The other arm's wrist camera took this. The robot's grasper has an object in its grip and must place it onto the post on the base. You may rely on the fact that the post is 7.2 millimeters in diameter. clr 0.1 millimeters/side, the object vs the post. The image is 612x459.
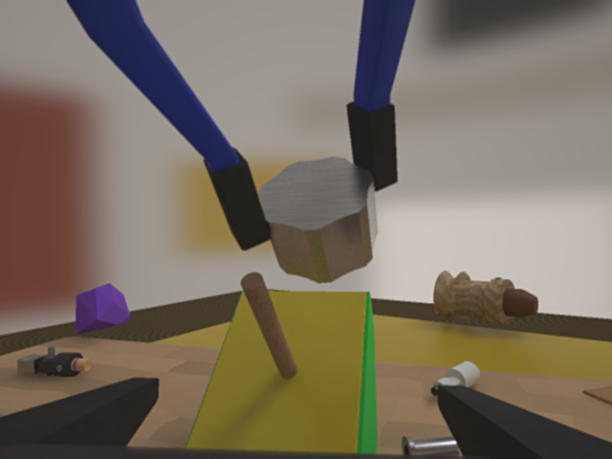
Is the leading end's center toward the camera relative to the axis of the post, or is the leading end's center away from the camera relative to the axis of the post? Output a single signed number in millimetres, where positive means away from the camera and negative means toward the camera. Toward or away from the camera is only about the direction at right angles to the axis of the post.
6
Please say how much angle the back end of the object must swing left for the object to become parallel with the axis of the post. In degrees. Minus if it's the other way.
-1
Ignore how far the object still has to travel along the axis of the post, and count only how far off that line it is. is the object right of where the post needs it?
yes
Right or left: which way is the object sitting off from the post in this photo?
right
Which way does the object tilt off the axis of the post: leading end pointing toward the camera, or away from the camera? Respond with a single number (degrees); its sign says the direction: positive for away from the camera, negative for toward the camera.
2
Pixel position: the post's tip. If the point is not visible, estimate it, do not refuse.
[251, 280]
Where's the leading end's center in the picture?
[325, 242]
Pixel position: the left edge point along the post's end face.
[240, 284]
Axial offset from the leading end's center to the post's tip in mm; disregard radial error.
1 mm
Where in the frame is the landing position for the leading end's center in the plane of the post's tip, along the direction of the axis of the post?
[326, 244]
